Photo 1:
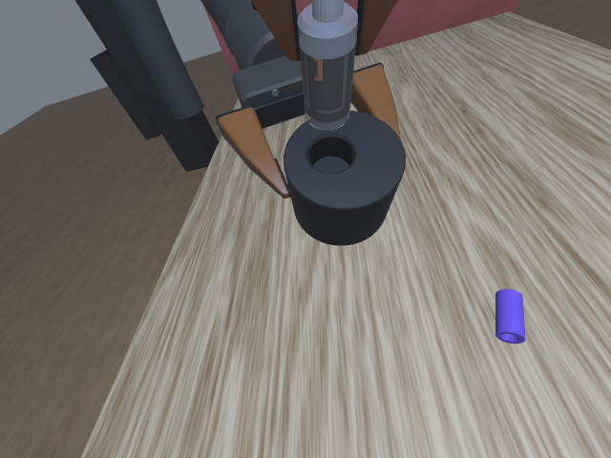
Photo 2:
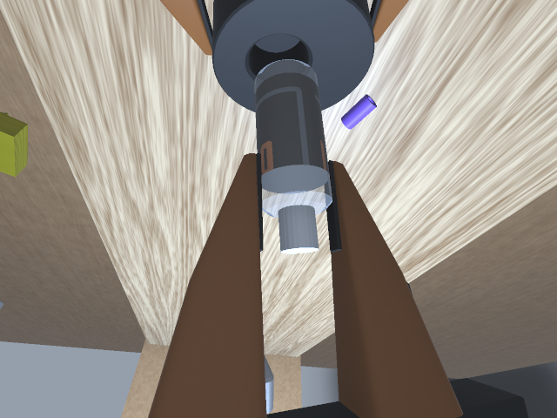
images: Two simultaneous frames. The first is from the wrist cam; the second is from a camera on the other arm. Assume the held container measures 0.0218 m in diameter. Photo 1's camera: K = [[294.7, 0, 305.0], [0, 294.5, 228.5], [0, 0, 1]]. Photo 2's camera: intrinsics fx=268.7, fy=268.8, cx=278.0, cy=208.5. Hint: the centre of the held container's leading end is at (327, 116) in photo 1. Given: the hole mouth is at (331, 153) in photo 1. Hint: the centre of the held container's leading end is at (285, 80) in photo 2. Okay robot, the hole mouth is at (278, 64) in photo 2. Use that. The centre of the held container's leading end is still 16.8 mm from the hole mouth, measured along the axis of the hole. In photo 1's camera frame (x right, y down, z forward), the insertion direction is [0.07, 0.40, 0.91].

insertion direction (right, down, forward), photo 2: [-0.05, -0.96, 0.28]
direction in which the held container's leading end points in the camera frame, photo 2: [-0.06, -0.95, 0.30]
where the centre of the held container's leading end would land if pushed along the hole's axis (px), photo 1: (327, 139)

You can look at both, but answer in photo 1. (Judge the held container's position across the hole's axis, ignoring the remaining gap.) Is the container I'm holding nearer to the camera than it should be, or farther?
It's farther than it should be.
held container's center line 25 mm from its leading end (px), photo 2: (290, 143)
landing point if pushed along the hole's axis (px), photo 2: (282, 43)
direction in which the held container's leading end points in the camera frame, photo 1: [0.07, 0.42, 0.91]

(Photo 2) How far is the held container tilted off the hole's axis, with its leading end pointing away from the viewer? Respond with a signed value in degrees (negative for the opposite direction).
+1
